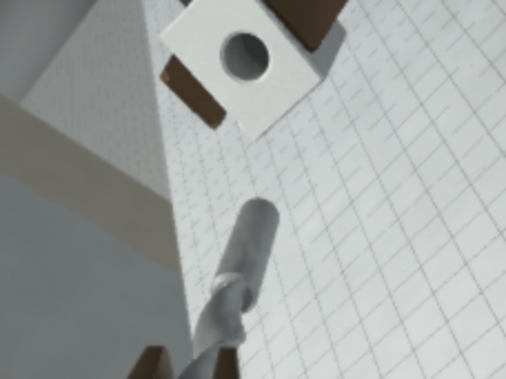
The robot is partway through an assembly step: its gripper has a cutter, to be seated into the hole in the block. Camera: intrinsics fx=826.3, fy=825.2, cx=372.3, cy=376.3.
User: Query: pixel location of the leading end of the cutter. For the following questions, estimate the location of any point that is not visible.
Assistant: [260, 215]
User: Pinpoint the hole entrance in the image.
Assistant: [246, 57]
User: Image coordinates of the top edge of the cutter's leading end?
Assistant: [258, 200]
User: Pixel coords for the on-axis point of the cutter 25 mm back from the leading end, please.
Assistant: [240, 275]
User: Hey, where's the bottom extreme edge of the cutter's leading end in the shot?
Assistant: [261, 230]
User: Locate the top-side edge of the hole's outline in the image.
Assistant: [244, 33]
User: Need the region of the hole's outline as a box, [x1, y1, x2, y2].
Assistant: [223, 33, 268, 81]
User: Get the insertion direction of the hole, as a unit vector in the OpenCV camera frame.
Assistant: [0.06, -0.53, 0.85]
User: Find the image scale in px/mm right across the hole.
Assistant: 5.5
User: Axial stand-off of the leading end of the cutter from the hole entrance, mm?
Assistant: 4 mm
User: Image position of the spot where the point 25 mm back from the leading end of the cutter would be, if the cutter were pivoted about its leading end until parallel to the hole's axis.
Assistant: [234, 269]
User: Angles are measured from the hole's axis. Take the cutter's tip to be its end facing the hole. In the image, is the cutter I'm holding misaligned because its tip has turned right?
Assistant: No
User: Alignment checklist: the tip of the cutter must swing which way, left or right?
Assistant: right
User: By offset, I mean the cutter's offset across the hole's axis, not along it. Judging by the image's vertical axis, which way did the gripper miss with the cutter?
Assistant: Down
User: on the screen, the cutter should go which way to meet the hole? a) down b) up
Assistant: b
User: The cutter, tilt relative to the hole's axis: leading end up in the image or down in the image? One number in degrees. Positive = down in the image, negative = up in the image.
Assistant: -2.8
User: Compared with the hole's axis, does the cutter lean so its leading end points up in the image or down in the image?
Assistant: up
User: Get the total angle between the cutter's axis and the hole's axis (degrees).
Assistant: 3.4
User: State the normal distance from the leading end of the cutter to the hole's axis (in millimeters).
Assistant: 28
